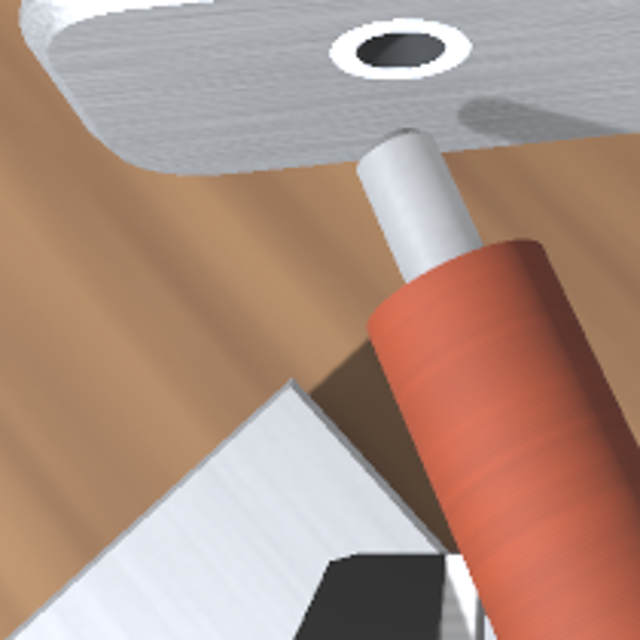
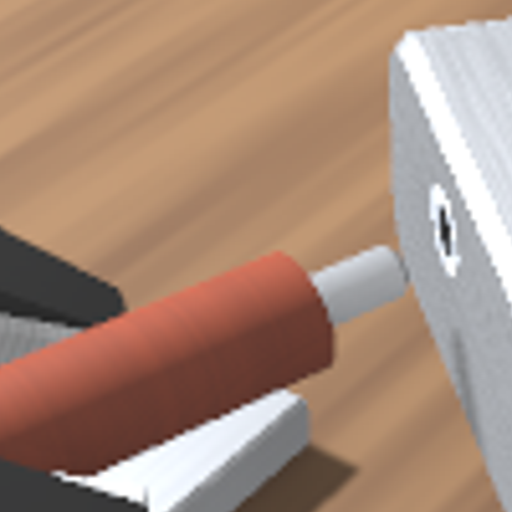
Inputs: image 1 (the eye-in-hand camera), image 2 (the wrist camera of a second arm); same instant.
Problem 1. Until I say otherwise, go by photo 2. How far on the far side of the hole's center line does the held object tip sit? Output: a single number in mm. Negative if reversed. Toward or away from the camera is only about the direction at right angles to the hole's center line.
+4
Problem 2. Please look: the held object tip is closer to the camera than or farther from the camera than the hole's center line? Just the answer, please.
farther
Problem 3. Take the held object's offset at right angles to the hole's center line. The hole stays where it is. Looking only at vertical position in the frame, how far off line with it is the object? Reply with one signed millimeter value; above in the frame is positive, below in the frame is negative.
-3 mm
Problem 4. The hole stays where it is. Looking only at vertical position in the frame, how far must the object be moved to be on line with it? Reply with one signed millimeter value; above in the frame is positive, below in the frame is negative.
+3 mm
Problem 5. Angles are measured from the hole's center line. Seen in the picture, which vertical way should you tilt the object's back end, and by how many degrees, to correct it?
Up, 13°
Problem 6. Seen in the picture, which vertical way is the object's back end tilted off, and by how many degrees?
Down, 13°
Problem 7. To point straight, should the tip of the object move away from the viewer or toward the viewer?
toward
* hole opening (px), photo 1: (400, 50)
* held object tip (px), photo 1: (390, 144)
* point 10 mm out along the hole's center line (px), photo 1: (408, 195)
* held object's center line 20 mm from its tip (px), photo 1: (514, 418)
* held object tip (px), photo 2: (397, 268)
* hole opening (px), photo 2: (445, 230)
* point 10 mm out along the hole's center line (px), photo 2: (342, 247)
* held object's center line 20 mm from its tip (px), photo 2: (216, 347)
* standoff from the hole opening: 4 mm
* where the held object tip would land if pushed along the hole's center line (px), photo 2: (441, 260)
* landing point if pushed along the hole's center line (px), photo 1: (387, 83)
